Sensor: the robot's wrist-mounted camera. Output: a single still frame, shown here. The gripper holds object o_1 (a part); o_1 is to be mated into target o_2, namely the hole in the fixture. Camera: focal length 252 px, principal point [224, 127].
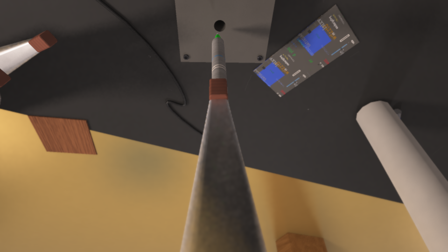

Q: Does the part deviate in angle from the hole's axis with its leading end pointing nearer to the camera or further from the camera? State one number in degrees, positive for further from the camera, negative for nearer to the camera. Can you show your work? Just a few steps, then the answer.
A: Leading end at [217, 33]
50 mm back along its center line: [218, 63]
If it were straight, that would be at [218, 65]
The difference has a component of 1.1 px nearer to the camera
At about 1.26 px/mm, that's 1.1 / 1.26 = 0.9 mm
Its rear end leans asin(0.9 / 50) = 1° that way, so its leading end points further from the camera
Answer: 1

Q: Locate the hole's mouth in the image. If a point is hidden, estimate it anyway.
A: [219, 25]

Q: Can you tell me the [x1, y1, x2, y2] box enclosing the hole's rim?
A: [214, 20, 225, 31]

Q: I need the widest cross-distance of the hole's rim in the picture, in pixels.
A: 12 px

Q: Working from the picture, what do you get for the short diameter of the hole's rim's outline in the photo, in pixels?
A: 12 px

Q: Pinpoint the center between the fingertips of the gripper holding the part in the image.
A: [218, 98]

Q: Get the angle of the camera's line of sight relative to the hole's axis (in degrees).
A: 23 degrees

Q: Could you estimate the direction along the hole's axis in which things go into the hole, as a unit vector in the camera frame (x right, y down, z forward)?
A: [-0.04, -0.71, 0.71]

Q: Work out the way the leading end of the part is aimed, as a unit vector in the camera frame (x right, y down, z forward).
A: [-0.04, -0.69, 0.72]

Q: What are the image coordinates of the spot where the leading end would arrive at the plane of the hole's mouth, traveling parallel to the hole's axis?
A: [217, 28]

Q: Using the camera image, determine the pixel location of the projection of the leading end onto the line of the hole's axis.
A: [220, 31]
